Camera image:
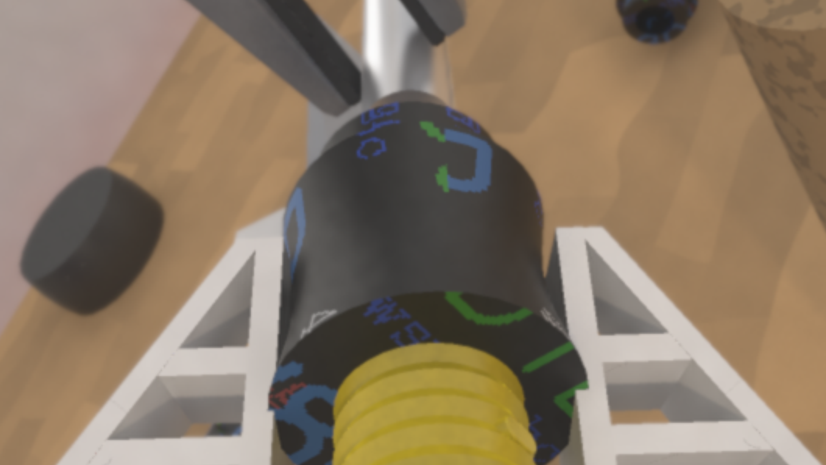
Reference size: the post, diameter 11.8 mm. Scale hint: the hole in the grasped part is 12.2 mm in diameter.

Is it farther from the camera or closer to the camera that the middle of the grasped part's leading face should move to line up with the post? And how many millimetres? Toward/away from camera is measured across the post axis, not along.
farther, 4 mm
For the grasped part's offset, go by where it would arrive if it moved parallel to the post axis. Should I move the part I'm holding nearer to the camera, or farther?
I should move it farther.
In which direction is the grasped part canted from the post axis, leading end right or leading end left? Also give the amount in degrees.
left, 1 degree
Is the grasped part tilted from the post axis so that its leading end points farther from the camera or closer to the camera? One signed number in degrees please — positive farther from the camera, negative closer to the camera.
0
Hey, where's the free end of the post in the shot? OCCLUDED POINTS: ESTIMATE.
x=409, y=133
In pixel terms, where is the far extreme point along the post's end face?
x=411, y=174
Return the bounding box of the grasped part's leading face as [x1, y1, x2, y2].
[313, 99, 505, 258]
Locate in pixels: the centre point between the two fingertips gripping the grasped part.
x=420, y=262
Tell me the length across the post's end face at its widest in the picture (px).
98 px
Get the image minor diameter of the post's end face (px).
84 px
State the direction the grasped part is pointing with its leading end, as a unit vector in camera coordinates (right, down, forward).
[-0.05, -0.67, 0.74]
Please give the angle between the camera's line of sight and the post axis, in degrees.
32 degrees
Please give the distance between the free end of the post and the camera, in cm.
11.3 cm
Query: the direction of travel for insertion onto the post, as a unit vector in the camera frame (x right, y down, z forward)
[-0.03, -0.67, 0.74]
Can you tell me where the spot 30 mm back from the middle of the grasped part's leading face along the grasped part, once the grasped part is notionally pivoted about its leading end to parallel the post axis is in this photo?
x=419, y=401
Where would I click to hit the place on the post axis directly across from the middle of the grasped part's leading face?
x=413, y=213
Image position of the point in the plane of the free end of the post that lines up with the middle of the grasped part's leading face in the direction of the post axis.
x=406, y=106
